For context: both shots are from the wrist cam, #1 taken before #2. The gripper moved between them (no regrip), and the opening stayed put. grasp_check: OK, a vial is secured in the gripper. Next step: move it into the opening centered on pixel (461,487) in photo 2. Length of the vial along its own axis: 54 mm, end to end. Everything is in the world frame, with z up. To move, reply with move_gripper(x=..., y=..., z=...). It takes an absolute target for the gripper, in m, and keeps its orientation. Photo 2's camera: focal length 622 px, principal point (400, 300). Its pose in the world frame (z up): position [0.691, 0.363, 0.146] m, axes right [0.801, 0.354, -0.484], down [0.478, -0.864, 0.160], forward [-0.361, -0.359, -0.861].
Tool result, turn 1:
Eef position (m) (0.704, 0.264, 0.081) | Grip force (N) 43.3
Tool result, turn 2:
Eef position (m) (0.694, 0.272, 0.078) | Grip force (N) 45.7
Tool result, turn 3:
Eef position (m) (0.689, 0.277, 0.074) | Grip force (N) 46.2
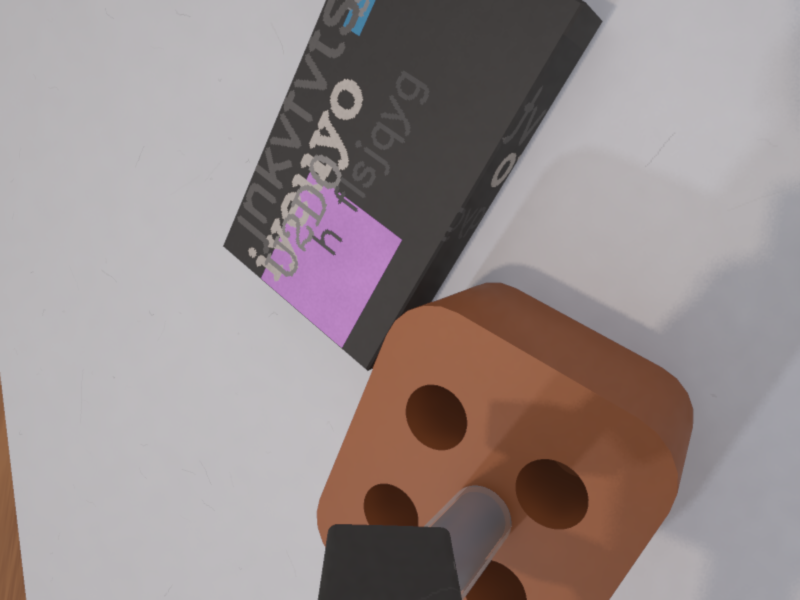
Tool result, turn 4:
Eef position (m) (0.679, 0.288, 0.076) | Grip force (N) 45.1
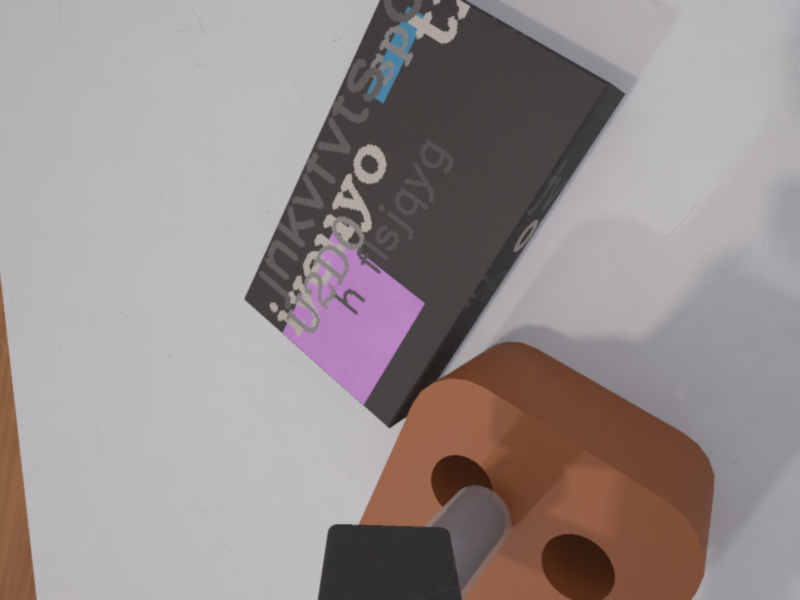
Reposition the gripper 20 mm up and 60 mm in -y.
move_gripper(x=0.679, y=0.228, z=0.096)
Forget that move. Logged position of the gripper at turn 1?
(0.704, 0.264, 0.081)
